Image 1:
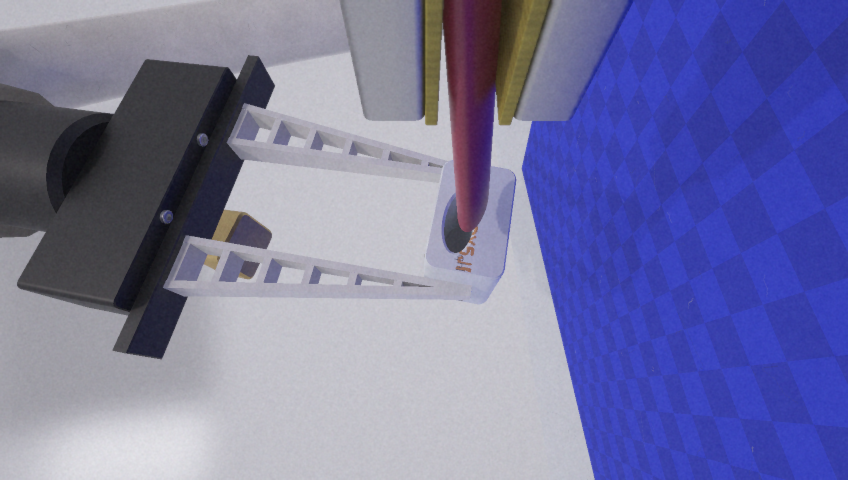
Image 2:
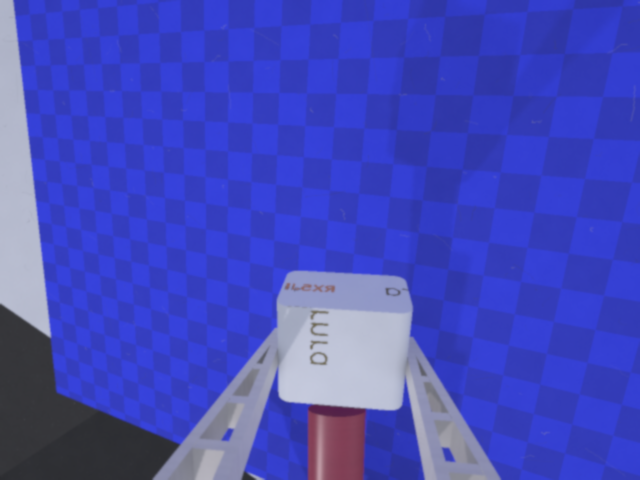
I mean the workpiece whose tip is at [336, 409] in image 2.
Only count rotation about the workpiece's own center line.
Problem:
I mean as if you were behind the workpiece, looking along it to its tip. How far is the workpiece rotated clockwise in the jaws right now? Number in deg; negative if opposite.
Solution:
15
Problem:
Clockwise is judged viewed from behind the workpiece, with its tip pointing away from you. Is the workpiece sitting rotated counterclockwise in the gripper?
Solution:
no
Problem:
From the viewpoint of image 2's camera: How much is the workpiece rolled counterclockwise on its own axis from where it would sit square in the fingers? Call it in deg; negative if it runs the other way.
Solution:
15
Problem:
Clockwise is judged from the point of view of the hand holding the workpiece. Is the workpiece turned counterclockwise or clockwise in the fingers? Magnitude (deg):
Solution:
clockwise, 15°
